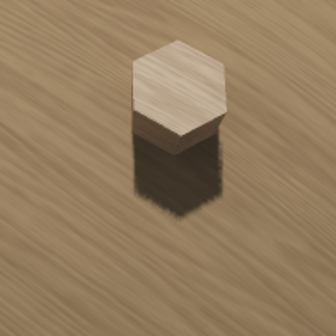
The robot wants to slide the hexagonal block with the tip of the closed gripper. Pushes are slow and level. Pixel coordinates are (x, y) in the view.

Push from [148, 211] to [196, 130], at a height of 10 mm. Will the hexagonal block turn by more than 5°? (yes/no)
yes
